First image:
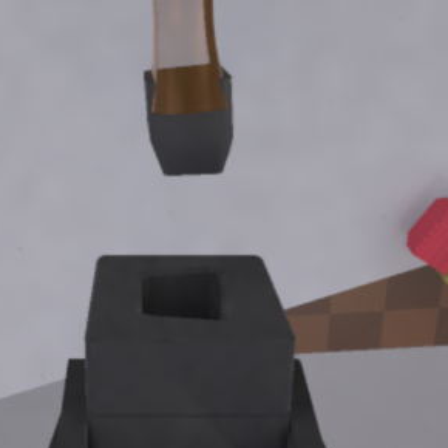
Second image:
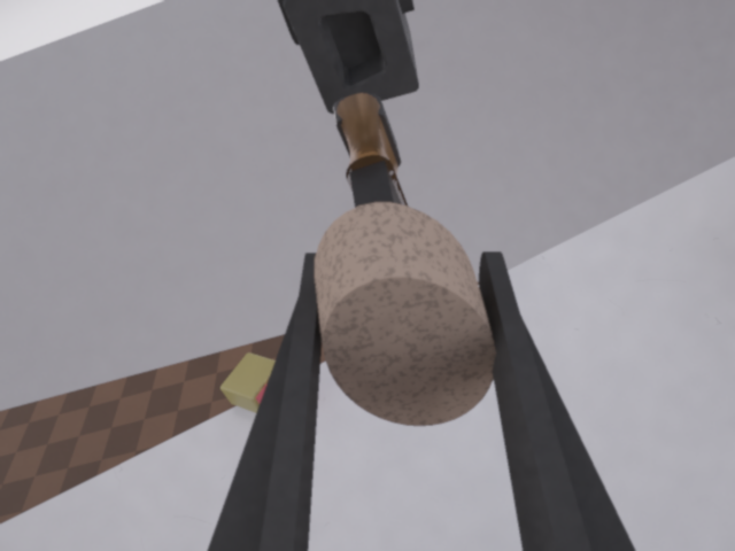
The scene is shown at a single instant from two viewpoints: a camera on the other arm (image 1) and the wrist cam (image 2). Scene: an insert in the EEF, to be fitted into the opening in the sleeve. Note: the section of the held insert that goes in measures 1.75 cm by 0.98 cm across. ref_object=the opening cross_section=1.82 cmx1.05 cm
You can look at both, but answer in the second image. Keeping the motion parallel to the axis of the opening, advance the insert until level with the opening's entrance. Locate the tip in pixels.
(362, 81)

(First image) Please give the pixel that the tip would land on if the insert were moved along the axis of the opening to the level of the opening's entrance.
(187, 269)

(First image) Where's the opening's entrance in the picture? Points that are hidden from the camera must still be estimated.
(184, 291)

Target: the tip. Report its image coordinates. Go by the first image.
(190, 165)

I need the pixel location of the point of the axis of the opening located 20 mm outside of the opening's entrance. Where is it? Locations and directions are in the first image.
(187, 124)

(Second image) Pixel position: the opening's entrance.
(355, 48)

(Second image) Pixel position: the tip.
(364, 116)

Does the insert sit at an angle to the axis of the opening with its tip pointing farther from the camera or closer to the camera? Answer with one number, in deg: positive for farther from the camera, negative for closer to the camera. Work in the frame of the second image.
1

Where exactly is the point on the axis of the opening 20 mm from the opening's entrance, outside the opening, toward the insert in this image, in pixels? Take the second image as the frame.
(358, 101)

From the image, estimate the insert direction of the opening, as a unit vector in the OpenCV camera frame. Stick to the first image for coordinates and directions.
[0.00, 0.92, 0.40]

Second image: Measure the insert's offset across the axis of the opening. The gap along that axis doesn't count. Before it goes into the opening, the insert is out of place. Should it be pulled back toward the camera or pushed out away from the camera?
Pulled back

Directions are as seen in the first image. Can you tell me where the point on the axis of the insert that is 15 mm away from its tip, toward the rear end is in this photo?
(182, 38)

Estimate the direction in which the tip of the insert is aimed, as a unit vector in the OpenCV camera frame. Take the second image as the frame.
[-0.12, -0.73, 0.68]
